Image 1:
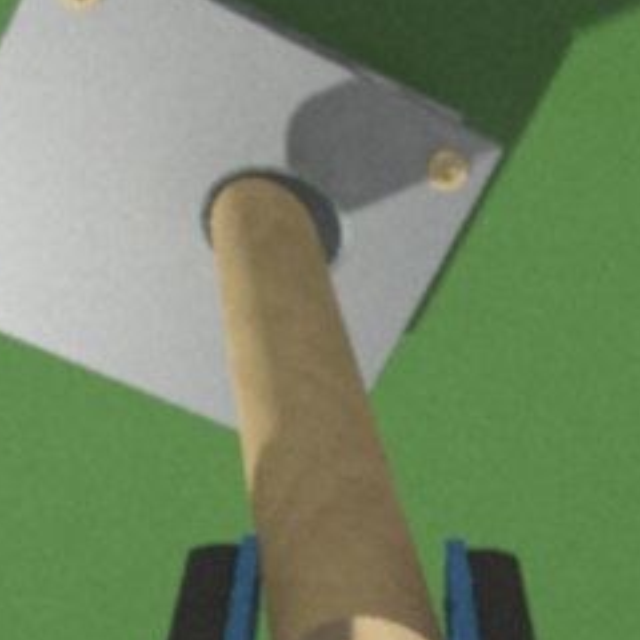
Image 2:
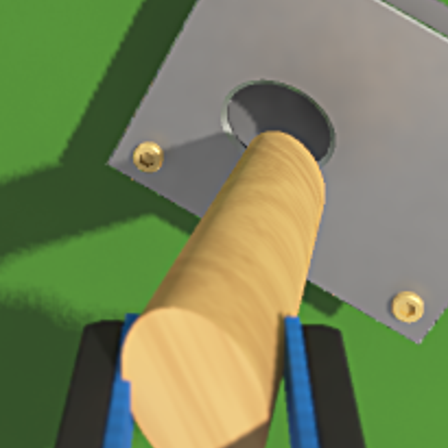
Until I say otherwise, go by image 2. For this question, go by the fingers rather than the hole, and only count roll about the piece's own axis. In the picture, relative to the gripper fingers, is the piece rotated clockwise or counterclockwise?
It's rotated counterclockwise.

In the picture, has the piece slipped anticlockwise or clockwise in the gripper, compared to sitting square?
anticlockwise

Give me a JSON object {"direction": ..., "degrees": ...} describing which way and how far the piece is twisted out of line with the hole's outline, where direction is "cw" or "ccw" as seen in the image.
{"direction": "cw", "degrees": 33}

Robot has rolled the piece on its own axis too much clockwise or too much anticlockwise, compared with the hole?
clockwise

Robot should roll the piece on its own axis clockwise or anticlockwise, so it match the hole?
anticlockwise

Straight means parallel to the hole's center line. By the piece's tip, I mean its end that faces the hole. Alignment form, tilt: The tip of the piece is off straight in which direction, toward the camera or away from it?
The tip is off straight by 9° away from the camera.

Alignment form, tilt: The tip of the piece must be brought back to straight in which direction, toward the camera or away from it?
The tip must be brought back 9° toward the camera.

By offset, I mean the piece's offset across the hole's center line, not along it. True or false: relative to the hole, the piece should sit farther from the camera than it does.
False

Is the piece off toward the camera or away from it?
away

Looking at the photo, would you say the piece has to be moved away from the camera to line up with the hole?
No

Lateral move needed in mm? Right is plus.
-3 mm

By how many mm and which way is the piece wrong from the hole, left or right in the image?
3 mm right

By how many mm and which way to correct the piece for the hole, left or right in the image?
3 mm left
